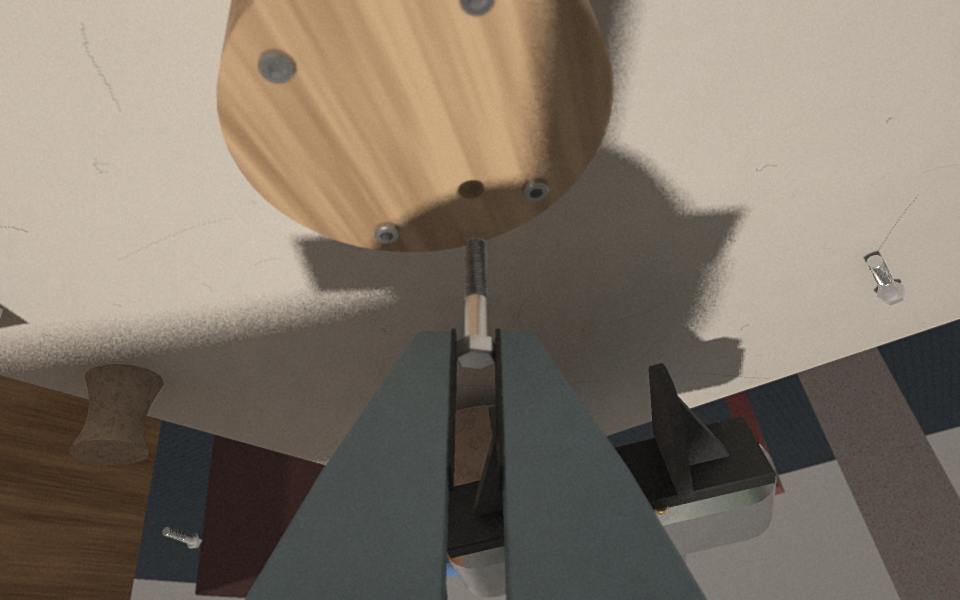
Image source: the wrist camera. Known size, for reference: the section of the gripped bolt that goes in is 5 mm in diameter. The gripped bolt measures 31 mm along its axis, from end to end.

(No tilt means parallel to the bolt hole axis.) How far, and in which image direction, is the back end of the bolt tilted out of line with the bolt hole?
7° to the left

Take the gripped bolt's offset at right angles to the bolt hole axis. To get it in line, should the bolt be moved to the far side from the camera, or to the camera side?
To the camera side, 17.1 mm.

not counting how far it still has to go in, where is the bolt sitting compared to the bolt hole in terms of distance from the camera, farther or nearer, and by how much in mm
farther, 17.1 mm

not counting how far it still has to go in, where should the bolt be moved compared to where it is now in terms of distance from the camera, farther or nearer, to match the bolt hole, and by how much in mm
nearer, 17.1 mm
